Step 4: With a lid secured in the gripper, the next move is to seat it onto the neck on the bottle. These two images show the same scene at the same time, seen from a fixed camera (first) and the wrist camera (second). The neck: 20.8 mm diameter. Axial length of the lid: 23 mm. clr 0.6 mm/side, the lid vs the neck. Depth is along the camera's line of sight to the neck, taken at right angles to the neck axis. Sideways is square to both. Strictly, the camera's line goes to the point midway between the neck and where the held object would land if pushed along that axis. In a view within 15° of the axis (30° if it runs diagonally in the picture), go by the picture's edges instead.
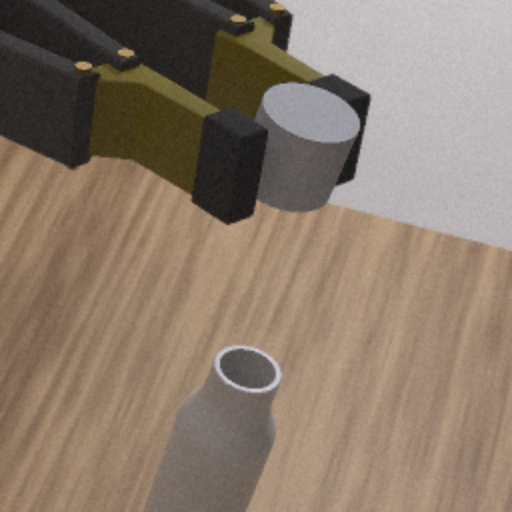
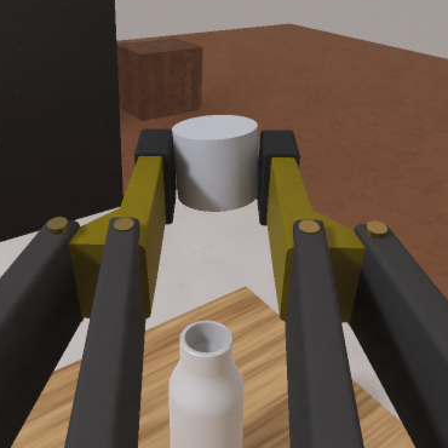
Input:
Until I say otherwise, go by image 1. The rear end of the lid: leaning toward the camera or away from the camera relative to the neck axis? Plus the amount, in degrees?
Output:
Away, 3°
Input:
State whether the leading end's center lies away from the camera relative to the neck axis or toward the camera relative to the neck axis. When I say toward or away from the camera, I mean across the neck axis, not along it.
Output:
Away
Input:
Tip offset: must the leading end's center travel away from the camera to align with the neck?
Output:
No
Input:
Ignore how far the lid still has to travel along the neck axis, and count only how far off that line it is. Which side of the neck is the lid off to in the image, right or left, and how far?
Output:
Left, 9.1 mm
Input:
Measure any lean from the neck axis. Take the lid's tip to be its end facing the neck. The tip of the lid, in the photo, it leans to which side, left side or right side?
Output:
left
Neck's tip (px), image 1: (247, 368)
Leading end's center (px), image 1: (282, 182)
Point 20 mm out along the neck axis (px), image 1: (266, 318)
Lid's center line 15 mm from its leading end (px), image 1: (301, 137)
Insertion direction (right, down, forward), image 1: [-0.12, 0.65, 0.75]
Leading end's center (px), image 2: (218, 193)
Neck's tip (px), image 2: (206, 337)
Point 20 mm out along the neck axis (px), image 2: (206, 293)
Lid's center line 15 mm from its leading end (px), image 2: (215, 150)
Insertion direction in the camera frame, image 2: [0.00, 0.94, 0.34]
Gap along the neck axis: 0.0646 m
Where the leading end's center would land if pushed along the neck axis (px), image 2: (216, 352)
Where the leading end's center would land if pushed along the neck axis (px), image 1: (219, 354)
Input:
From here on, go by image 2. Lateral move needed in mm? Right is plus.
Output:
-3.8 mm
